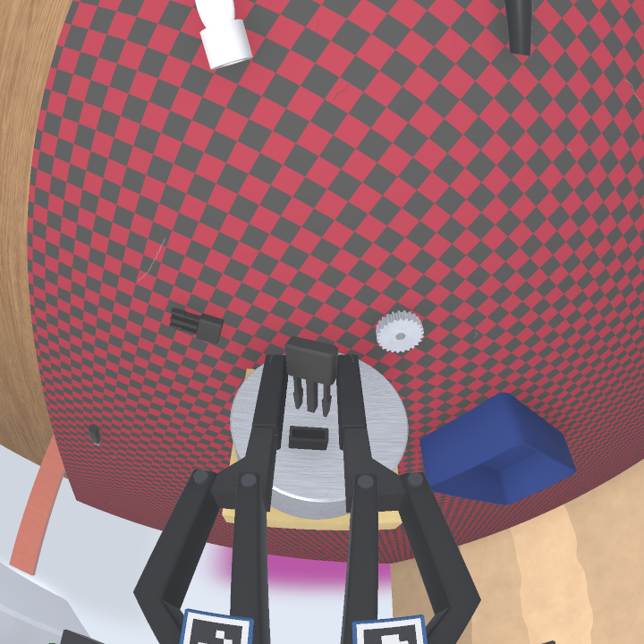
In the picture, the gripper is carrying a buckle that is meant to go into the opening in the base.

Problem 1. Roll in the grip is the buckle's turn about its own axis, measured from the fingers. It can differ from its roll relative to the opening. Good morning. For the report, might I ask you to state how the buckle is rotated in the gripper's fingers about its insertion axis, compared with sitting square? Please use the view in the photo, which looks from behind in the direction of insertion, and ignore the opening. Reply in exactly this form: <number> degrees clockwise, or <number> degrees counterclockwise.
20 degrees clockwise

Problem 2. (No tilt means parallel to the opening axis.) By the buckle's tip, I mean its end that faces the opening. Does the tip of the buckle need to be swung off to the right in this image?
No.

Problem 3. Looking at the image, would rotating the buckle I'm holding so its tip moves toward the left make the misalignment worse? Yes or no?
No

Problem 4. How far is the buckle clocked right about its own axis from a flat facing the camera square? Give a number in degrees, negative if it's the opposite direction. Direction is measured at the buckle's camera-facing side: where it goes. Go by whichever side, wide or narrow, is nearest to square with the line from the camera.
-23

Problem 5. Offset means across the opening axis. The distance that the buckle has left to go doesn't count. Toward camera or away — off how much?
3 mm toward the camera.

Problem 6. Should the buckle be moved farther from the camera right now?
Yes

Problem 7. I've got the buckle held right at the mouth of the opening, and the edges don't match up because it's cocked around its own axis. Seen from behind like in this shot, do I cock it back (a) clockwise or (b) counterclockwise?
b

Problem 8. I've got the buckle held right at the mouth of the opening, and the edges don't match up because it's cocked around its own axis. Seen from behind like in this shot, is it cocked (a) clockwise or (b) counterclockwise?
a

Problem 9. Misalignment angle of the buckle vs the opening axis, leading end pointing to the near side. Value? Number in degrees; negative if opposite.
9

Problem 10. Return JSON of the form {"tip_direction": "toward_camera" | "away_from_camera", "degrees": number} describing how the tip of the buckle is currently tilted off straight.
{"tip_direction": "toward_camera", "degrees": 9}

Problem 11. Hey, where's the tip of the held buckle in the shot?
(312, 409)

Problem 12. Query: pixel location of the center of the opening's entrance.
(308, 434)

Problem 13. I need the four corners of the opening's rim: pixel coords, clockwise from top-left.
(292, 428), (325, 430), (325, 439), (292, 437)

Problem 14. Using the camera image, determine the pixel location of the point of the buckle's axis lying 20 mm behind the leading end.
(311, 378)

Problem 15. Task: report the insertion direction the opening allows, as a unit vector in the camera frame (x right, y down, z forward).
[-0.10, 0.73, 0.67]

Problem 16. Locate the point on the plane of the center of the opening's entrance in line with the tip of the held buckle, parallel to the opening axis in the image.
(308, 438)

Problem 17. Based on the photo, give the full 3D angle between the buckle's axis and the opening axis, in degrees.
11
